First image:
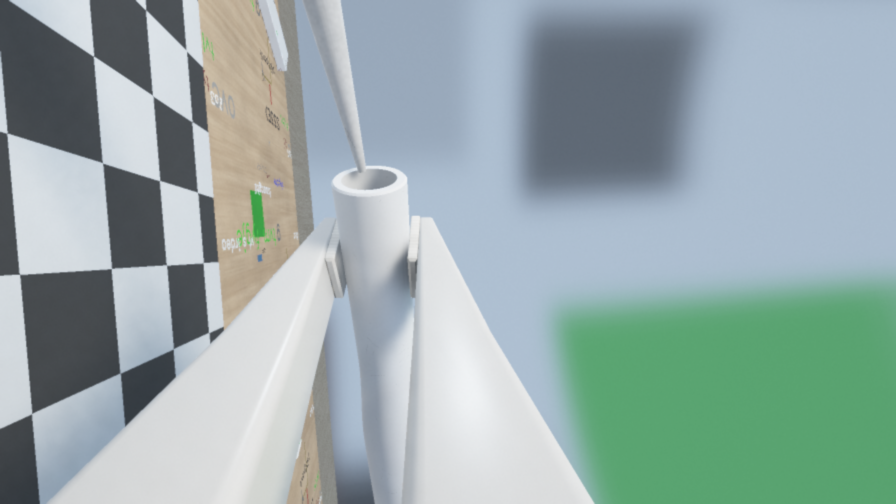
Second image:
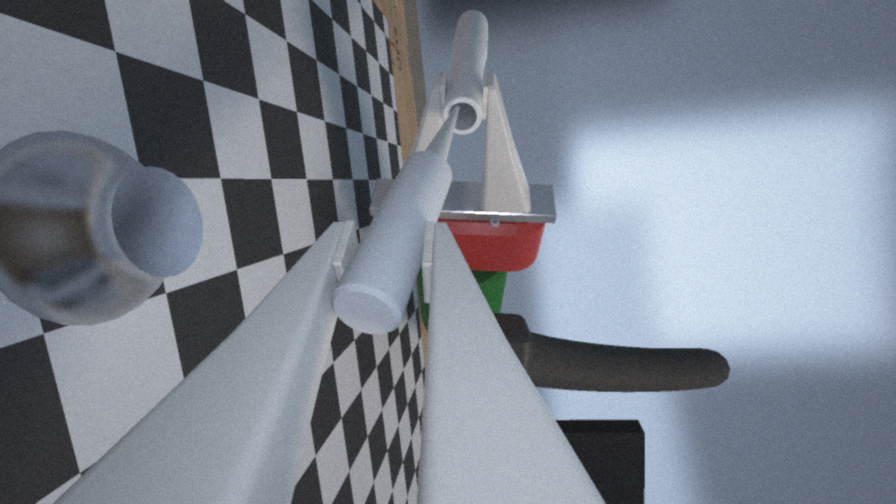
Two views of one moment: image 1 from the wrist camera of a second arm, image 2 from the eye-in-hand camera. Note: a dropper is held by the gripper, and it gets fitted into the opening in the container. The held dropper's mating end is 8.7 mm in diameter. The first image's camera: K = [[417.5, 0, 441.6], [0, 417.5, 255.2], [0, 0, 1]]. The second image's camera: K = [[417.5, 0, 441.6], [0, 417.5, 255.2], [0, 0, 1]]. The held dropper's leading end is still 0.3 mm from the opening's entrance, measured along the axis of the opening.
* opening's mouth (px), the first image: (369, 178)
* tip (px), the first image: (362, 171)
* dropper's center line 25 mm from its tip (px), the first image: (329, 34)
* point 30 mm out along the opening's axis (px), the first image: (351, 2)
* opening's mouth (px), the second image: (462, 116)
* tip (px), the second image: (457, 108)
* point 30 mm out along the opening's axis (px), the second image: (457, 155)
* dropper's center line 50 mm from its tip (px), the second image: (425, 177)
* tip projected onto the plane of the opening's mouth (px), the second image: (457, 107)
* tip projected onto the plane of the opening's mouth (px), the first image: (362, 172)
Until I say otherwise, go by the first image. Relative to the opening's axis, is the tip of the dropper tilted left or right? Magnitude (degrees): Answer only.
right, 7 degrees
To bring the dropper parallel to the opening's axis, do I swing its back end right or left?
right
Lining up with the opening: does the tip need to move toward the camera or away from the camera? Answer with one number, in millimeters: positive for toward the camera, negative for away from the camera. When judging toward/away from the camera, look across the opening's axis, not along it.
+3.7
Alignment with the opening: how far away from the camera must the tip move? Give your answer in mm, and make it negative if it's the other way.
-3.7
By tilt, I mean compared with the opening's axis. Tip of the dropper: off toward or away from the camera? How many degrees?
Toward, 2°
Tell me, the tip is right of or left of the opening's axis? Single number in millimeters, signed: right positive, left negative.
-1.3
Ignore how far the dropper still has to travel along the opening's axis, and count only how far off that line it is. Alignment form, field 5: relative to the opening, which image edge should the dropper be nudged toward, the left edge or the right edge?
Right edge
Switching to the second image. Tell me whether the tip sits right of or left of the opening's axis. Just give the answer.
left
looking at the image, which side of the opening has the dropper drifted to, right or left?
left
